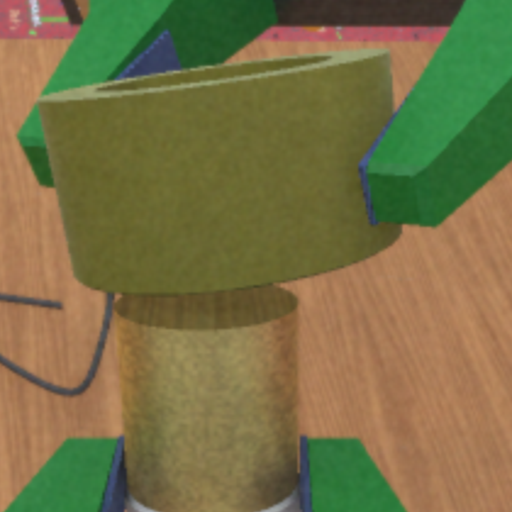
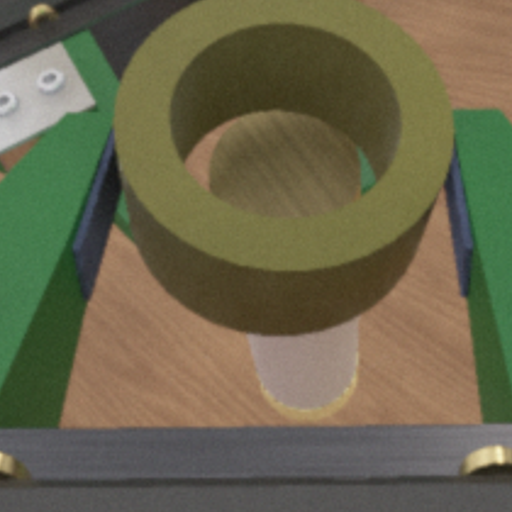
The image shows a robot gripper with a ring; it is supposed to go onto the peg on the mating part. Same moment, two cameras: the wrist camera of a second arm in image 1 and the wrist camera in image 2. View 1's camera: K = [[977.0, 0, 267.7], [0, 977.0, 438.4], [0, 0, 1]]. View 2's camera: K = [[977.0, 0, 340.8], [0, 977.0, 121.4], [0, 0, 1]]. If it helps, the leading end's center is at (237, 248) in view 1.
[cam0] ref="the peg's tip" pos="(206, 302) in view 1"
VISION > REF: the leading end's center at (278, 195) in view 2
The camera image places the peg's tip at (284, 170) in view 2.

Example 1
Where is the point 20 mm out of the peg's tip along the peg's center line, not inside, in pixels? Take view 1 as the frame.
(199, 113)
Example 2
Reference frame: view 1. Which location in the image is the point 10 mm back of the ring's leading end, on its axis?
(225, 158)
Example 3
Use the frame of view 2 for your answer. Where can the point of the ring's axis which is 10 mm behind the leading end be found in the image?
(282, 155)
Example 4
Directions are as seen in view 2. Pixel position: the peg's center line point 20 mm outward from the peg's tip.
(275, 92)
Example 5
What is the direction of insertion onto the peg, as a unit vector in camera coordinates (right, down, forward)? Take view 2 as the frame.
[0.00, 0.50, 0.87]
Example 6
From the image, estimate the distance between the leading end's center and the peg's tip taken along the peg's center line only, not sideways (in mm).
4.8 mm
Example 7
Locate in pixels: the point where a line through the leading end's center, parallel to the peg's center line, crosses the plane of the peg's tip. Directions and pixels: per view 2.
(280, 211)
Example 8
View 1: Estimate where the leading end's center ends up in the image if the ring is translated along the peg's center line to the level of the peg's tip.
(238, 289)
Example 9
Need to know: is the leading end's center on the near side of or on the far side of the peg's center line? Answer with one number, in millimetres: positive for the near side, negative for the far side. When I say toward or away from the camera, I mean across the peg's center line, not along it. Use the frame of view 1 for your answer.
-4.9
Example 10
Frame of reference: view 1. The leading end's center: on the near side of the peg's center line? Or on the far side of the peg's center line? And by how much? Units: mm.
far side, 4.9 mm
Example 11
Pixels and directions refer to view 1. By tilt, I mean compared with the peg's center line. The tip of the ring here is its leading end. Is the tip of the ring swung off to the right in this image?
Yes.
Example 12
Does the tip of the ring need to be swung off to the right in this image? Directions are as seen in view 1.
No.
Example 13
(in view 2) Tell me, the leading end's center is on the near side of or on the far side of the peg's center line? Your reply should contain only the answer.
near side
